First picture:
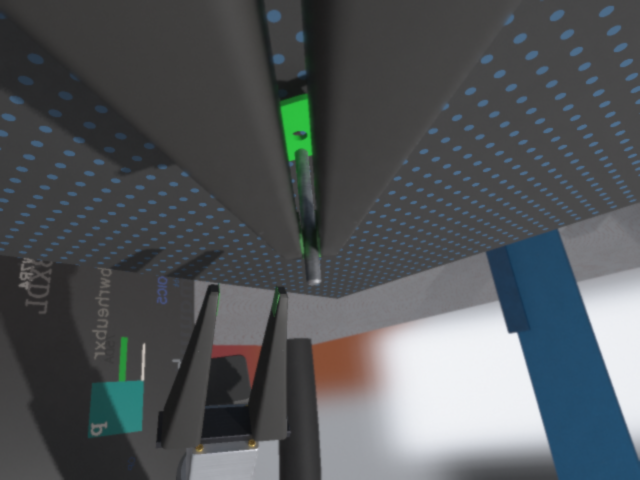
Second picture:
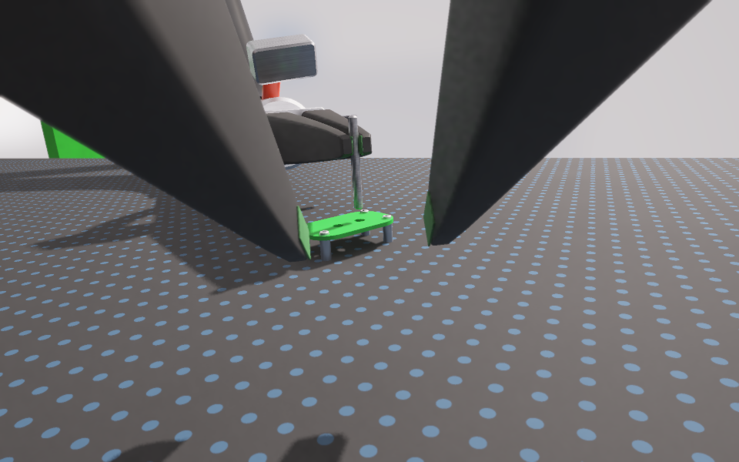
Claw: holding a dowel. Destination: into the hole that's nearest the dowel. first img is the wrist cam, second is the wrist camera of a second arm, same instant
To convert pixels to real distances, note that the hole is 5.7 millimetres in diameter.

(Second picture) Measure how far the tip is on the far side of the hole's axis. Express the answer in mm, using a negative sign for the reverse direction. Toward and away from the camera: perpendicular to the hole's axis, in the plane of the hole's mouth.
0.0
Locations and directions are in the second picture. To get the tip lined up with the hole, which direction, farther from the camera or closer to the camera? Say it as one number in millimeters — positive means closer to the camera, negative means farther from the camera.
0.0
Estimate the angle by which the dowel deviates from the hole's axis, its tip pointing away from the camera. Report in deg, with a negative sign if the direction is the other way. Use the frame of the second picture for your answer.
2
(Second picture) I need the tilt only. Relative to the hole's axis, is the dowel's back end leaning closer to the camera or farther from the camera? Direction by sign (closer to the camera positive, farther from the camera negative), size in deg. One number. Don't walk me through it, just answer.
2
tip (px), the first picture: (300, 150)
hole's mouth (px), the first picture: (299, 135)
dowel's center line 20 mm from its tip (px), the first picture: (306, 204)
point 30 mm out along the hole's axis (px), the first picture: (308, 215)
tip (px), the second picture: (358, 208)
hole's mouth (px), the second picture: (359, 220)
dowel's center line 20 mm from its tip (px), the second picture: (356, 169)
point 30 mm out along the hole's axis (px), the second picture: (355, 161)
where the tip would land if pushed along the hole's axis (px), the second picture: (359, 220)
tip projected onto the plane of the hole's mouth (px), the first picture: (299, 135)
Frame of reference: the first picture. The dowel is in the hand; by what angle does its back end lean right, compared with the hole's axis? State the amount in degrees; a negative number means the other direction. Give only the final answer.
-1
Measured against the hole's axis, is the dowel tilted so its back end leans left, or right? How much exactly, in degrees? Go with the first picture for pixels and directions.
1 degree left
